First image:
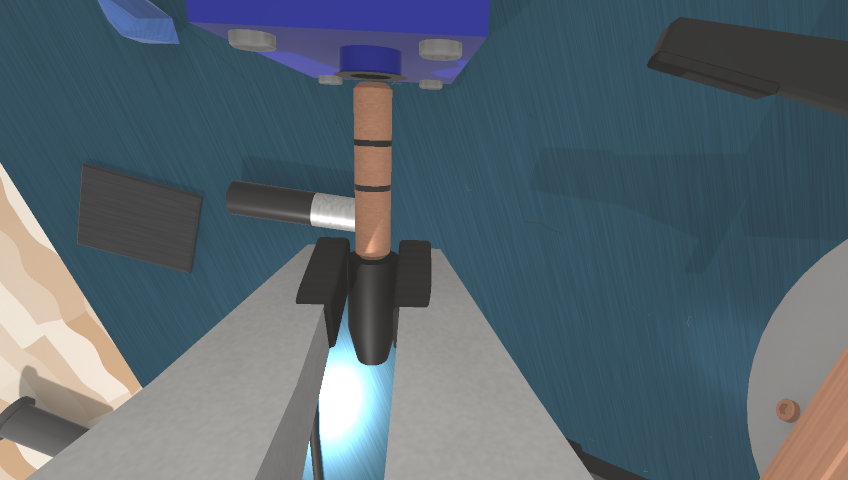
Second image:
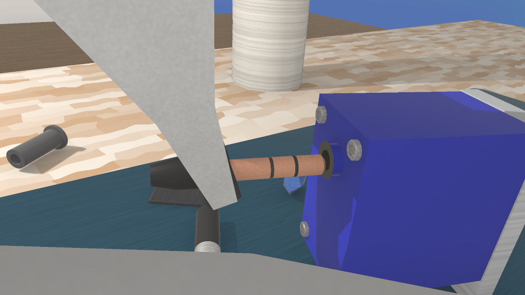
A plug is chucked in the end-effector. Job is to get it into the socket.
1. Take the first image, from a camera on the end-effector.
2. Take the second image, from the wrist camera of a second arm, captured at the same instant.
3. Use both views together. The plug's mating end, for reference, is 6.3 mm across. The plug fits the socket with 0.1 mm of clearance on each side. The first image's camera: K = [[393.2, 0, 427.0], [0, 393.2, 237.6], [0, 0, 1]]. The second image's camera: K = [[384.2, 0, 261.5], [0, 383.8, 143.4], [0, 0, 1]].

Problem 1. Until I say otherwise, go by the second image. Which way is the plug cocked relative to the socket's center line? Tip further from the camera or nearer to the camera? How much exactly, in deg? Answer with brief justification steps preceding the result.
If it were straight, the plug would be seen about 68° from end-on
It's seen about 68° from end-on
Its tail end leans 68 - 68 = 0°
Answer: 0 degrees
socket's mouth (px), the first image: (370, 76)
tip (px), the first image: (373, 83)
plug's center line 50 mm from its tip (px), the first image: (372, 350)
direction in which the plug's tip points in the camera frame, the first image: [0.04, -0.96, -0.28]
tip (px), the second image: (322, 164)
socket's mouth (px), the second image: (325, 159)
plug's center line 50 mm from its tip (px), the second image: (155, 175)
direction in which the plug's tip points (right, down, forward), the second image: [0.97, -0.05, 0.23]
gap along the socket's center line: 0.8 mm
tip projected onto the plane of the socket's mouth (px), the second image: (325, 164)
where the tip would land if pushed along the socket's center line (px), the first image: (373, 77)
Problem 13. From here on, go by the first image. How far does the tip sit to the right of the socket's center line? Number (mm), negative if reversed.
0.3
